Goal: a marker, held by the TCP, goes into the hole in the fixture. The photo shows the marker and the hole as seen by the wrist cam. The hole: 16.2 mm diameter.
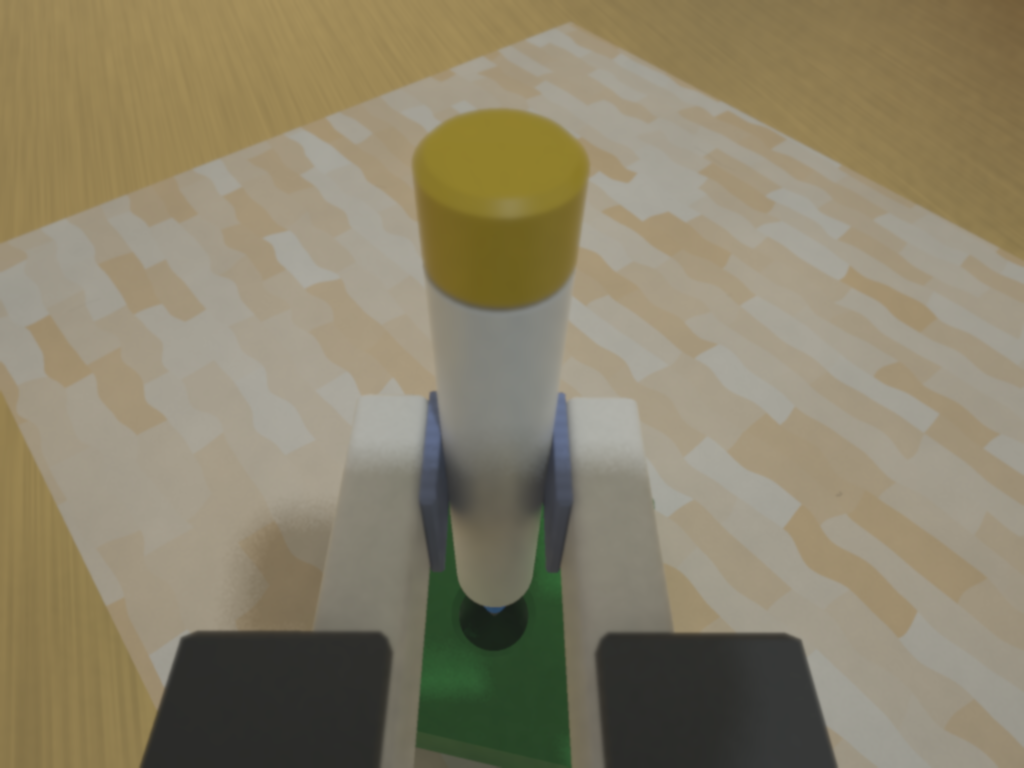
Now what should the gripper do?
It's lined up and straight, so guide it straight in.
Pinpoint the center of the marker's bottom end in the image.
[494, 612]
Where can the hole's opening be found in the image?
[493, 612]
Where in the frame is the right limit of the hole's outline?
[528, 612]
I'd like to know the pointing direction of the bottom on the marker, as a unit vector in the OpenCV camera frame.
[-0.03, 0.60, 0.80]
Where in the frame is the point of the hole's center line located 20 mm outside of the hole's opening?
[494, 581]
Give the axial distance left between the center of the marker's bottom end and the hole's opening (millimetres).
1.2 mm
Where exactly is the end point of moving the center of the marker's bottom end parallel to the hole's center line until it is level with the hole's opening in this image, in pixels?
[494, 614]
